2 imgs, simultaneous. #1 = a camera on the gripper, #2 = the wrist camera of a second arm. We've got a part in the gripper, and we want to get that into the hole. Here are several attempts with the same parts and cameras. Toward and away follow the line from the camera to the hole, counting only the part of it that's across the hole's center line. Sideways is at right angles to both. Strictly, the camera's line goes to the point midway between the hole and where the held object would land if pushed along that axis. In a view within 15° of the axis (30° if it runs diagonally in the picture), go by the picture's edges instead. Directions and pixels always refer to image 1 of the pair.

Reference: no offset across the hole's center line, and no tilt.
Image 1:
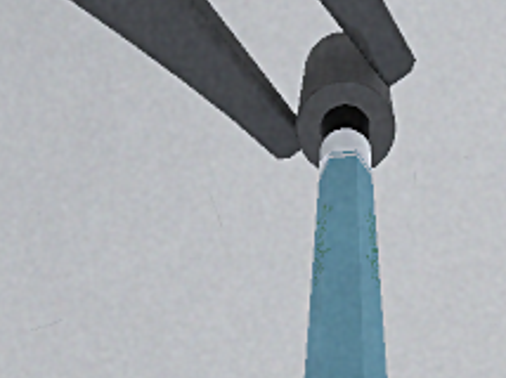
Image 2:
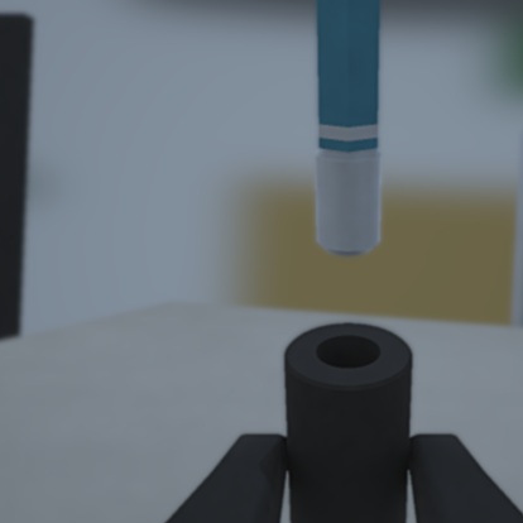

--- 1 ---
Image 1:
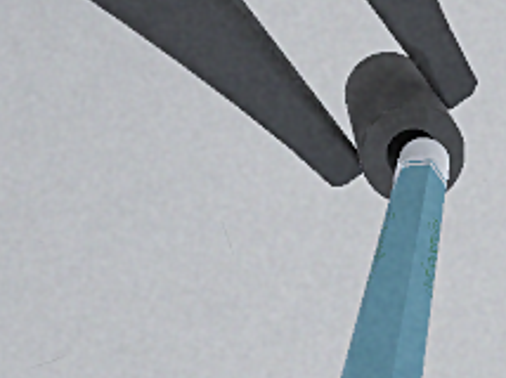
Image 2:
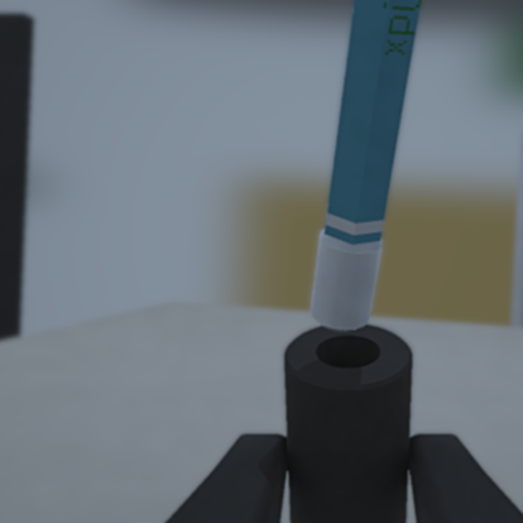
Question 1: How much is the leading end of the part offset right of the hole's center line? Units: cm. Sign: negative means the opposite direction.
0.12
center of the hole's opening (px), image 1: (412, 154)
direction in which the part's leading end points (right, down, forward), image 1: [0.13, -0.19, 0.97]
